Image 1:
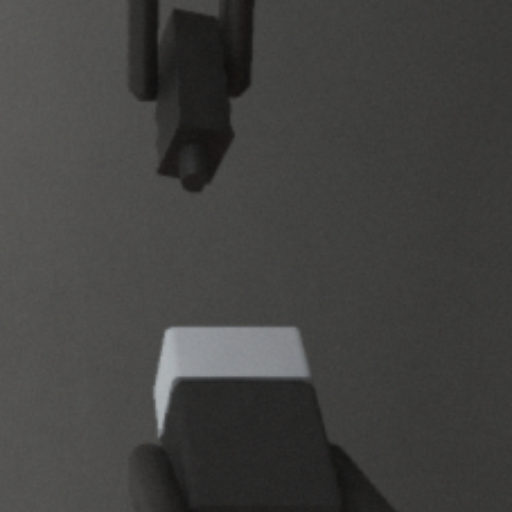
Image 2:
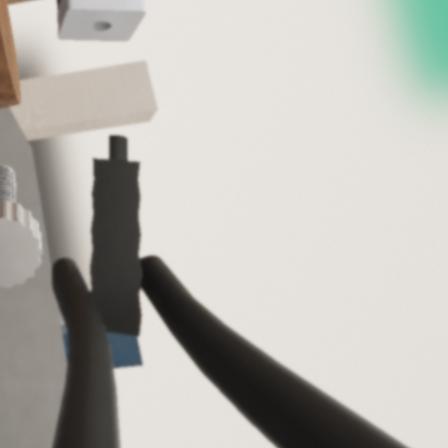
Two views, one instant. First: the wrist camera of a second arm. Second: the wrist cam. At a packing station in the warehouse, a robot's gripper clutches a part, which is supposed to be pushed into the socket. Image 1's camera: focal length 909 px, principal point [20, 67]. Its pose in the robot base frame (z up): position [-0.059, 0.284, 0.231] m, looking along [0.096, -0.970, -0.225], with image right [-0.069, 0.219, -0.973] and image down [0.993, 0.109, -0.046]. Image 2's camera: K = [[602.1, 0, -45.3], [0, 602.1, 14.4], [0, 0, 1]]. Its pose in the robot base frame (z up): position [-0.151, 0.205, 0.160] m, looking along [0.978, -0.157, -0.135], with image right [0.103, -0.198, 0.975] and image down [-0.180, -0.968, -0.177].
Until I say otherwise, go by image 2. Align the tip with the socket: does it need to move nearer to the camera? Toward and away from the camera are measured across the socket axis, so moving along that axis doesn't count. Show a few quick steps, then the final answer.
Image 2: tip at [115, 137], socket at [99, 26]
Image 1: tip at [197, 182], socket at [223, 363]
Let g be the gap along the axis, d the offset away from image 2's camera, and s the offset to the right in image 2
s ≈ 1.6 mm
In image 2 it looks 23.4 mm out along the axis: 0.91 g + 0.41 d = 23.4
In image 1 it looks 27.1 mm out along the axis: 0.87 g - 0.44 d + 0.23 s = 27.1
Solving: g = 28.1 mm, d = -5.2 mm
=> no
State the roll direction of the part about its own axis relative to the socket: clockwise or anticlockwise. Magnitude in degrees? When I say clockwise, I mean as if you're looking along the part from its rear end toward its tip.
anticlockwise, 11°
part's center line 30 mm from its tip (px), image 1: [187, 58]
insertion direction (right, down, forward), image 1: [0.00, 0.66, -0.75]
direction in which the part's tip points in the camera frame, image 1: [-0.09, 0.66, -0.74]
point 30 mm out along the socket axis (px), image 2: [109, 152]
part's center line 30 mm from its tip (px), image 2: [114, 294]
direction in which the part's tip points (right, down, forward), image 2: [0.12, -0.90, 0.43]
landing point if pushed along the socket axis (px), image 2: [106, 16]
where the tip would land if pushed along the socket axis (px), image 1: [227, 341]
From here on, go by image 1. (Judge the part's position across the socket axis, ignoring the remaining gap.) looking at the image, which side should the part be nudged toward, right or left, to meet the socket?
left
